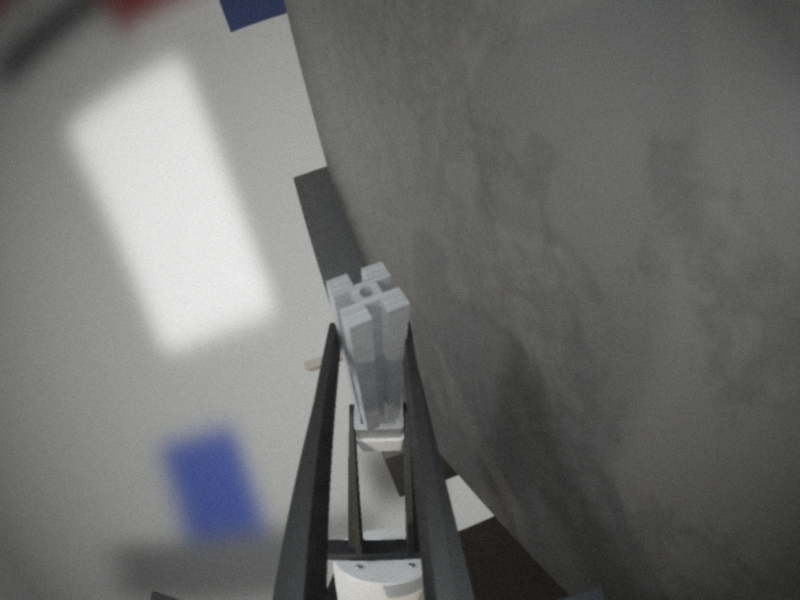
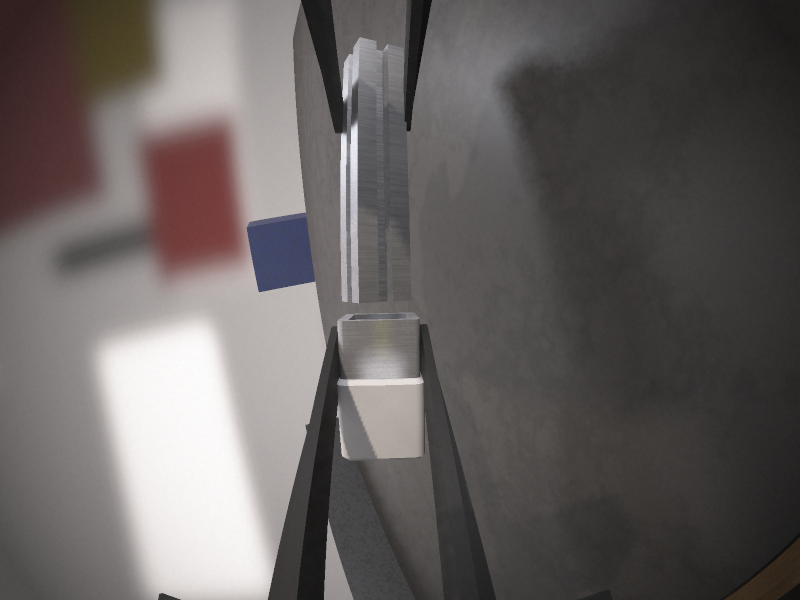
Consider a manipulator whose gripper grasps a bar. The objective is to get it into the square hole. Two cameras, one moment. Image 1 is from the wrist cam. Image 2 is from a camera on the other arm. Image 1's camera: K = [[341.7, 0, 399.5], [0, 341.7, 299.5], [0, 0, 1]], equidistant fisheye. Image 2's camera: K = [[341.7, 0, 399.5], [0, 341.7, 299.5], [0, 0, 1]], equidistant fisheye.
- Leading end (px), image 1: (376, 410)
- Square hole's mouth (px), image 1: (378, 406)
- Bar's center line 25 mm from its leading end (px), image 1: (374, 394)
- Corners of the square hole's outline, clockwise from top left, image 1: (360, 390), (395, 389), (397, 423), (360, 423)
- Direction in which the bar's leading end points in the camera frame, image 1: [-0.03, 0.62, 0.79]
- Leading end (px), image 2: (375, 301)
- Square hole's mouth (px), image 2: (379, 316)
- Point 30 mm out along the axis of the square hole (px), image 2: (377, 239)
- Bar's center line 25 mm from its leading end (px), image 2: (373, 234)
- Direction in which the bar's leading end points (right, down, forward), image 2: [0.02, 1.00, 0.04]
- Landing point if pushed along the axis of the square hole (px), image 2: (375, 317)
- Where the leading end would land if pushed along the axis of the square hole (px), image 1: (376, 413)

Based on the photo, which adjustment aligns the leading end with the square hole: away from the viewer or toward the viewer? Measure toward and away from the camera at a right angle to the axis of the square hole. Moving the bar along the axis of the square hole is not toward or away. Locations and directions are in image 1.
Away

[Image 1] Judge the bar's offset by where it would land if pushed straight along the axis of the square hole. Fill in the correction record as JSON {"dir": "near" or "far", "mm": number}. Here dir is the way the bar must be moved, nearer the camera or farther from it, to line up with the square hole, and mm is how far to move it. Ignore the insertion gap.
{"dir": "far", "mm": 4}

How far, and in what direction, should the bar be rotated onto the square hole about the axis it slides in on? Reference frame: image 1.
25 degrees clockwise

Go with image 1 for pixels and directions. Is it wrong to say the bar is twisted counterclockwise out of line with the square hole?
No

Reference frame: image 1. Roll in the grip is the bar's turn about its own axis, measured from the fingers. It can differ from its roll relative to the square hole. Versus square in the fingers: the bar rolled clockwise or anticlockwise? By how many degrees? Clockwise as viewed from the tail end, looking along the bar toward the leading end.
25° anticlockwise

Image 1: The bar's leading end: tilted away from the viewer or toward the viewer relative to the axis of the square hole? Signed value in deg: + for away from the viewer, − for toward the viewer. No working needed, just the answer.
0

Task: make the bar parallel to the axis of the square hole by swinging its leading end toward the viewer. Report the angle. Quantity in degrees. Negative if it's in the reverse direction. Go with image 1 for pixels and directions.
0

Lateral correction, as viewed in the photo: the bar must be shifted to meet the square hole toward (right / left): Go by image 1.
Right
